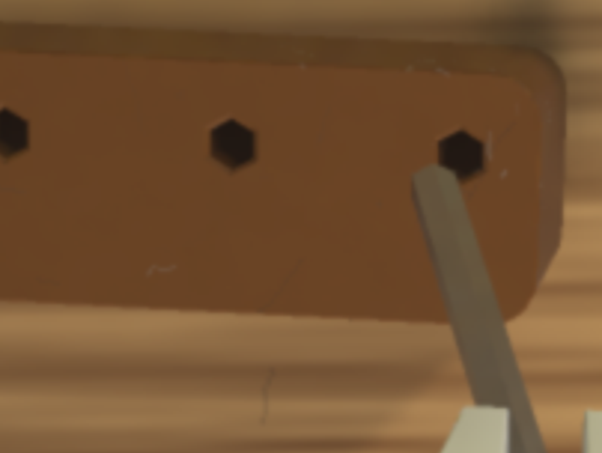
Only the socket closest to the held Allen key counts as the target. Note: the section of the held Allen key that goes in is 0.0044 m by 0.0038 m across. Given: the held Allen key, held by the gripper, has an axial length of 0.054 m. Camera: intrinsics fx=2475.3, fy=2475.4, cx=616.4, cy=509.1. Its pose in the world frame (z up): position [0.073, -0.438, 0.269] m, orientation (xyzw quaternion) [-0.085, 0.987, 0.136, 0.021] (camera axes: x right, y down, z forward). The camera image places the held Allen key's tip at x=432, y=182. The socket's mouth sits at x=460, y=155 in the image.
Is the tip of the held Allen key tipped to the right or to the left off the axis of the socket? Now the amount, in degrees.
left, 17°
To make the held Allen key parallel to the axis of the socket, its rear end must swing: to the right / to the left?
left
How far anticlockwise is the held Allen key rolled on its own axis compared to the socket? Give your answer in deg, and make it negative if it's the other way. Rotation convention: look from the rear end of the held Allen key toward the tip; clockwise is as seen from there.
0
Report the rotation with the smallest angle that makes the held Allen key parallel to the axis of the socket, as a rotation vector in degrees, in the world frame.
[23, 21, 0]
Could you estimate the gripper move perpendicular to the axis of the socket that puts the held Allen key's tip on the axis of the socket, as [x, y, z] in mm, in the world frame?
[0.0, 0.2, 0.0]
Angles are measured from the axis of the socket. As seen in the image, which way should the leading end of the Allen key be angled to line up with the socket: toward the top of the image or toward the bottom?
bottom
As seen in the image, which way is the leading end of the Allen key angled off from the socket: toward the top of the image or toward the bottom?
top
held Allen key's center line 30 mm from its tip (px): x=498, y=390
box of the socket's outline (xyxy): [437, 130, 482, 180]
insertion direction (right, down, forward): [0.06, -0.27, 0.96]
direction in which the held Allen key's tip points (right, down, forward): [-0.23, -0.65, 0.72]
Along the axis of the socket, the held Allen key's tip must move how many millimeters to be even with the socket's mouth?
Can't tell exactly from nearly end-on: about 0 to 23 mm. A look from the side would help.
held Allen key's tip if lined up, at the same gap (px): x=432, y=184
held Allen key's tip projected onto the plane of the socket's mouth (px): x=460, y=153
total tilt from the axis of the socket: 32°
